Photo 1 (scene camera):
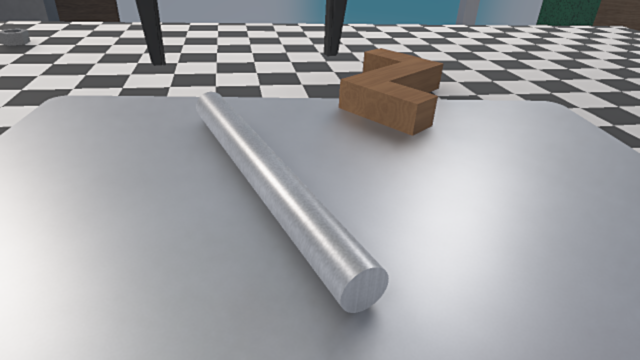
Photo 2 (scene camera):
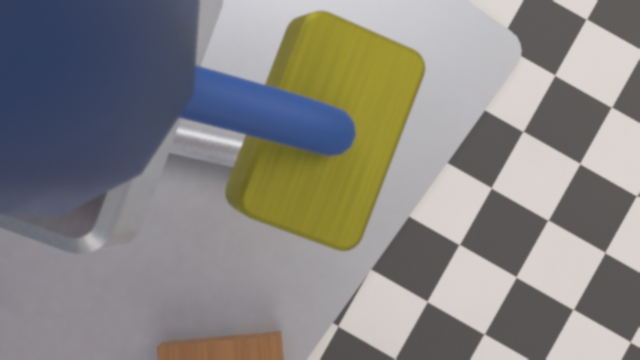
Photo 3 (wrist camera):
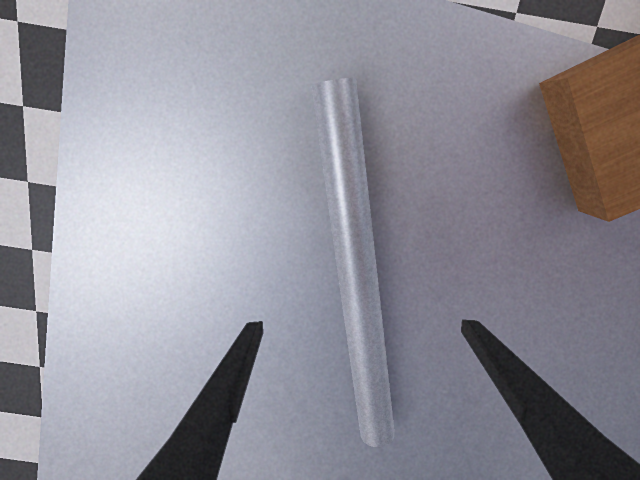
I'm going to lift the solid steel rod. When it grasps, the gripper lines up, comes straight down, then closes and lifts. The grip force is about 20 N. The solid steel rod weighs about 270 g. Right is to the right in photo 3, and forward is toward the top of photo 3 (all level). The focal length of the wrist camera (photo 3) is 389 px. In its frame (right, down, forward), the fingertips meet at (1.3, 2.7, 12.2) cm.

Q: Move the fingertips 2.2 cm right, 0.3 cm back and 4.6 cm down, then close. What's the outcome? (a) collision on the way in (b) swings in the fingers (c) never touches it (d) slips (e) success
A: e

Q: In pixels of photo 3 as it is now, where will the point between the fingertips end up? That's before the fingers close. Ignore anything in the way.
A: (403, 280)
